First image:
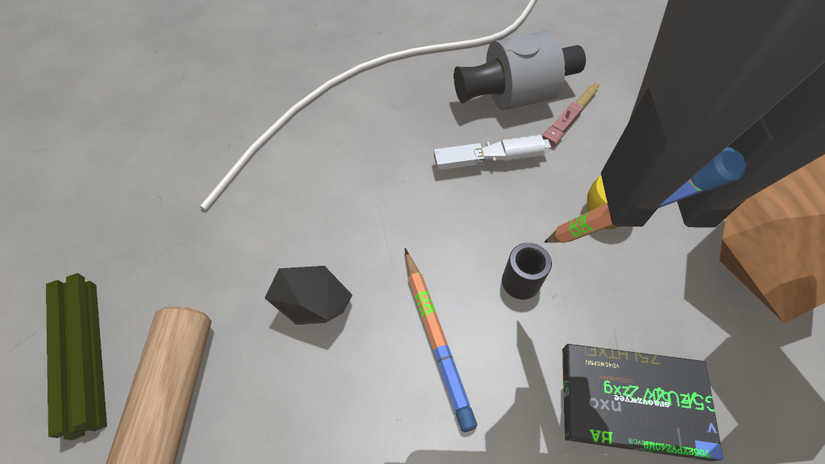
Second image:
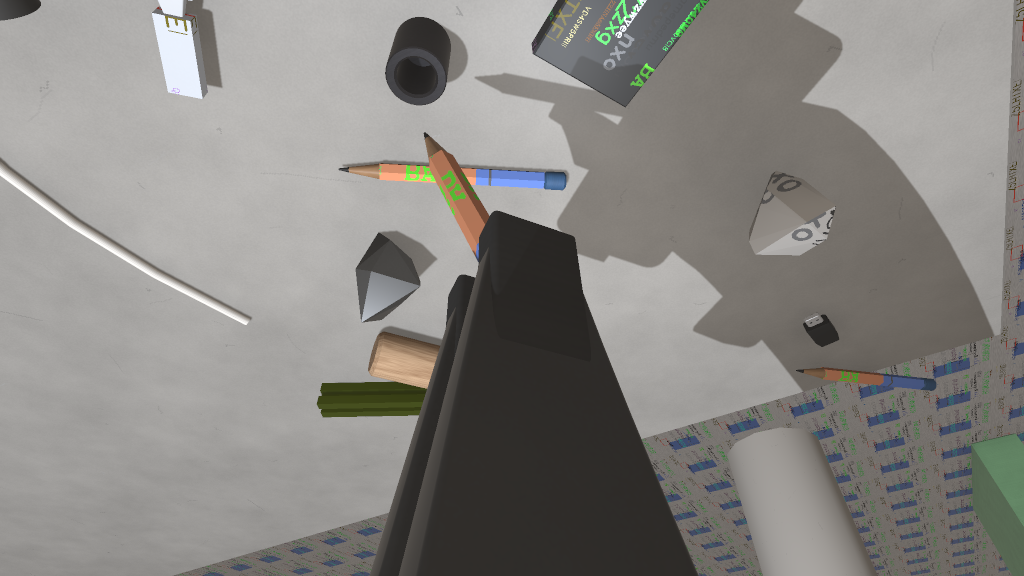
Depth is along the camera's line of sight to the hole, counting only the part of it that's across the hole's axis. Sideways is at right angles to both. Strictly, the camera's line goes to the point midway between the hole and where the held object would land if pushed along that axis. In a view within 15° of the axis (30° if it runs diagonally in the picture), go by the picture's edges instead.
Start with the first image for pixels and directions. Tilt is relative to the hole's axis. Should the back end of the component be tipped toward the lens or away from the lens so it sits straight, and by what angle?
Away from the lens, 11°

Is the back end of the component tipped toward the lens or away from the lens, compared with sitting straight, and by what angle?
Toward the lens, 11°

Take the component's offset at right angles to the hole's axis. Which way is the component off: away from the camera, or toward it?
toward

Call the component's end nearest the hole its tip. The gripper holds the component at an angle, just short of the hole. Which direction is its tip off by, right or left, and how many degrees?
Left, 17 degrees
